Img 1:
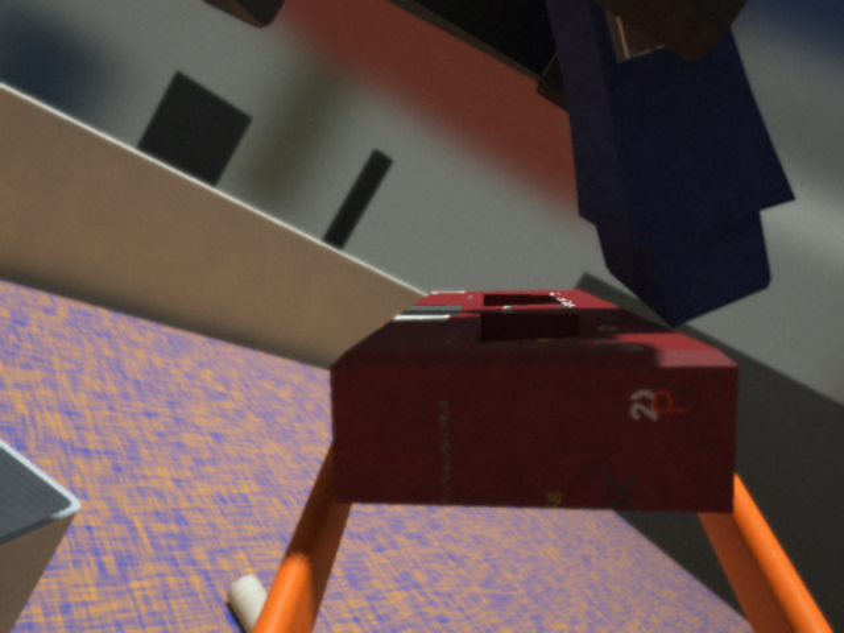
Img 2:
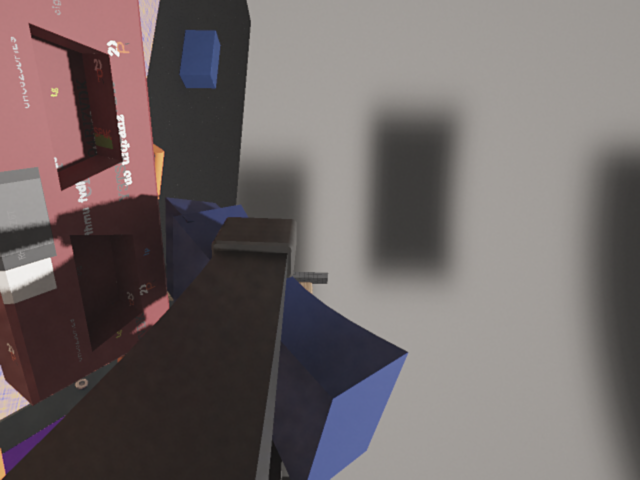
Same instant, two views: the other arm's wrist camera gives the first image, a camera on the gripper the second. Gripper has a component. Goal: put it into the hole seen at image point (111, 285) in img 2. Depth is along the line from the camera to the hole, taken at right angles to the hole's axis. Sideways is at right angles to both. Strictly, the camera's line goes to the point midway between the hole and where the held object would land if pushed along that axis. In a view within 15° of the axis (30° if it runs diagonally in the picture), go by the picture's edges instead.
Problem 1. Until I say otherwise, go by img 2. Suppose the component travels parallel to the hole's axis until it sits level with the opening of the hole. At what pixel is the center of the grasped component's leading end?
(177,235)
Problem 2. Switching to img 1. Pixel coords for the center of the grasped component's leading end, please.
(682,283)
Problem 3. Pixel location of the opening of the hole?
(534,323)
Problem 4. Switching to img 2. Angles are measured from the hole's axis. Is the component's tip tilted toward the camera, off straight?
No.
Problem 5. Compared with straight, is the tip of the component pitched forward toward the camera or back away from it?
The tip is pitched back away from the camera.
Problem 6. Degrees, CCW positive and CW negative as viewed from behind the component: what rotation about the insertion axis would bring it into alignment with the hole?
-2°
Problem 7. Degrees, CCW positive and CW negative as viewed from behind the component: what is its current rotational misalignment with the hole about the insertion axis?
2°
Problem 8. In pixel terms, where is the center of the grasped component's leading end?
(188,239)
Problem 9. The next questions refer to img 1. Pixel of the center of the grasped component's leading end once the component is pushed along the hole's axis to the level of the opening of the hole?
(681,316)
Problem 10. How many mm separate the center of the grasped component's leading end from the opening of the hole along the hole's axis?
5 mm
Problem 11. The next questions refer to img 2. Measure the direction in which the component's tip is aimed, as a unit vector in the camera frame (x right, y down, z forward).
[-0.63, -0.50, 0.60]
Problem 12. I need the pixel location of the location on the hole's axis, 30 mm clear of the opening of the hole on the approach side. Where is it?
(189,326)
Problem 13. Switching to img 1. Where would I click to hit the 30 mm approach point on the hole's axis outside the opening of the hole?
(533,99)
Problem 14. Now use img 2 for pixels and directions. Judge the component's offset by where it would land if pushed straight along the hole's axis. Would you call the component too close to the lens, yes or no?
No
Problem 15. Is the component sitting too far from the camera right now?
Yes
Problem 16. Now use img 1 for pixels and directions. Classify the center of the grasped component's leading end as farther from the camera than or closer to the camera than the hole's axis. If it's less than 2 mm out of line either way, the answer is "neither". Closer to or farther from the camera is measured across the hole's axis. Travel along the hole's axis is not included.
farther
